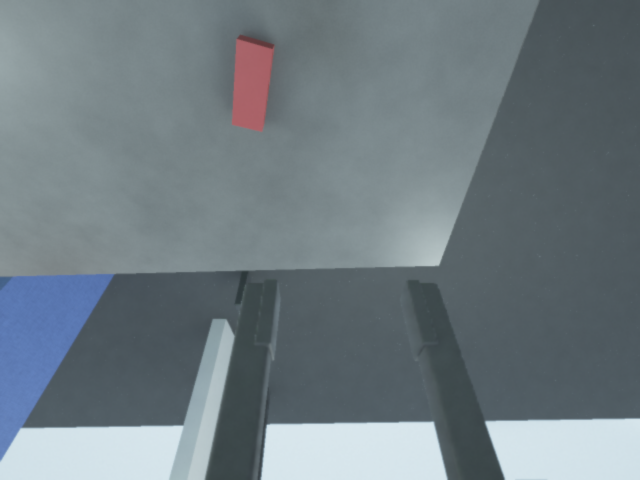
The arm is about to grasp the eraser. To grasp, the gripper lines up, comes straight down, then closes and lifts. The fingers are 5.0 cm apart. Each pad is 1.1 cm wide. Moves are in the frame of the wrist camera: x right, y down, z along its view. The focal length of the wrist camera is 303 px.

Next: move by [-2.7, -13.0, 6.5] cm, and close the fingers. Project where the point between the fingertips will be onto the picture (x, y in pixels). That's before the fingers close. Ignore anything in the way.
[289, 62]

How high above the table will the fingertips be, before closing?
0.5 cm

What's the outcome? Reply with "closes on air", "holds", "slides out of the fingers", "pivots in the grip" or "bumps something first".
bumps something first

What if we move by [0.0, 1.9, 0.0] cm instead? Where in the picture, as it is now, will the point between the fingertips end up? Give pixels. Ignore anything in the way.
[341, 336]

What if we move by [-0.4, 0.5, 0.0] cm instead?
[330, 302]

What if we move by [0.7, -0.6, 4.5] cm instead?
[349, 266]

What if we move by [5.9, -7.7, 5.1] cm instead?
[437, 140]
